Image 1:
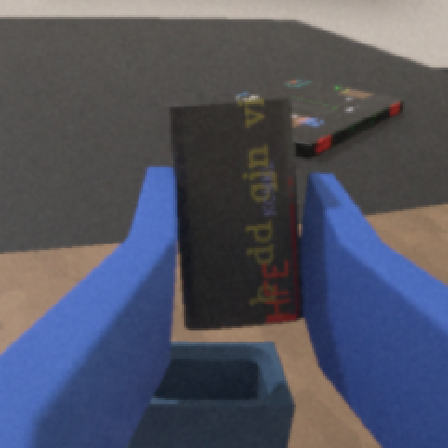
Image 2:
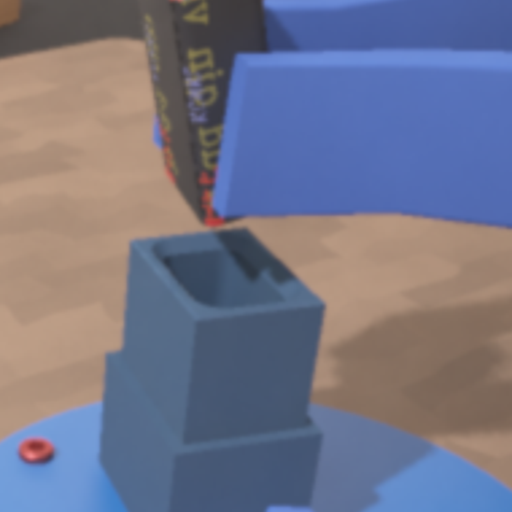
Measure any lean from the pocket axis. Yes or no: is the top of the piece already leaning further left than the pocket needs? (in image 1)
yes
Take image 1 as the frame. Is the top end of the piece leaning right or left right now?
Left
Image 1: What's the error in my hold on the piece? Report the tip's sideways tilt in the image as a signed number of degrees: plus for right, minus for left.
9°
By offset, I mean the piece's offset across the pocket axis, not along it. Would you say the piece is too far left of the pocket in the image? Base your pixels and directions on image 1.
No
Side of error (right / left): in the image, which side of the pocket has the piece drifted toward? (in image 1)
Right
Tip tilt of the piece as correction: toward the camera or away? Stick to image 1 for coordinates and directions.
As correction, the tip should be tilted 14° away from the camera.
